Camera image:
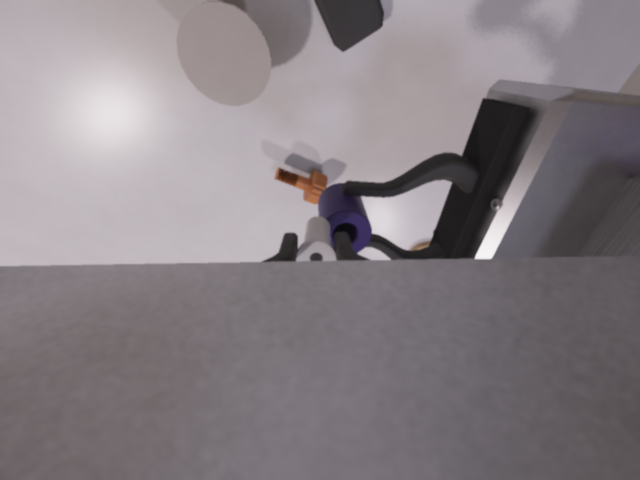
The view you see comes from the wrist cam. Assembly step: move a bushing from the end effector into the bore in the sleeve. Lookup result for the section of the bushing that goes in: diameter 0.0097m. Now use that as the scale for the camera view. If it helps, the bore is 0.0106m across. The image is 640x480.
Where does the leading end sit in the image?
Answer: [317, 227]
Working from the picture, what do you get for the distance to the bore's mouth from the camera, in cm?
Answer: 11.8 cm
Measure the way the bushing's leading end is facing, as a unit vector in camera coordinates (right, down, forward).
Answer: [0.02, -0.51, 0.86]
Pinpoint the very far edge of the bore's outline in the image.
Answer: [346, 245]
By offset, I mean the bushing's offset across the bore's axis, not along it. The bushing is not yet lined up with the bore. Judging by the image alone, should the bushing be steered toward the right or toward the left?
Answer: Toward the right
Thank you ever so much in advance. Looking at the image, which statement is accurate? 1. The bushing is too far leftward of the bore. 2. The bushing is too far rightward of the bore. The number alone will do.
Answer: 1
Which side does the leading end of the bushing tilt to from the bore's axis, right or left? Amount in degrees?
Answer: Right, 2 deg
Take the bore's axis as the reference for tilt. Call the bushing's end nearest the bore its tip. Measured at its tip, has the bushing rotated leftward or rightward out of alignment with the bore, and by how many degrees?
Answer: Rightward, 2°
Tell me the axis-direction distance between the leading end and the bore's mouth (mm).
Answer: 0.4 mm
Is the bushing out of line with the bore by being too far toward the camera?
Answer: Yes
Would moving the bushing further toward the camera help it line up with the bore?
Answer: No
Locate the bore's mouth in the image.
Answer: [345, 234]
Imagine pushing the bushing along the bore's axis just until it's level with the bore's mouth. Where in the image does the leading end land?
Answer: [317, 226]
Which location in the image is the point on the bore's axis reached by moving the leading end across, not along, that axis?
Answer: [345, 235]
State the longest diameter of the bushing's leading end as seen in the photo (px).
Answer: 24 px
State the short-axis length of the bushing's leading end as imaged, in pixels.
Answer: 21 px
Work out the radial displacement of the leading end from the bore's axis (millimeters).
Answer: 12.1 mm
